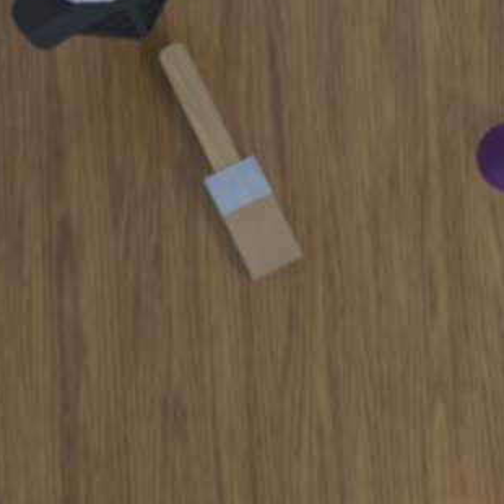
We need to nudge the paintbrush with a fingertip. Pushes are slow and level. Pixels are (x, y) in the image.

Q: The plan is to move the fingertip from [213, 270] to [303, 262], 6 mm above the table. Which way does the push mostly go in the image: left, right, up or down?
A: right

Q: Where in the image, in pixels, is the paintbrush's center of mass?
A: [230, 171]

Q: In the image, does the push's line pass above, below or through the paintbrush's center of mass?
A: Below it

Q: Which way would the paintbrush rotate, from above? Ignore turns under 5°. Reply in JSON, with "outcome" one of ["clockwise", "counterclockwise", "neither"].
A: {"outcome": "counterclockwise"}
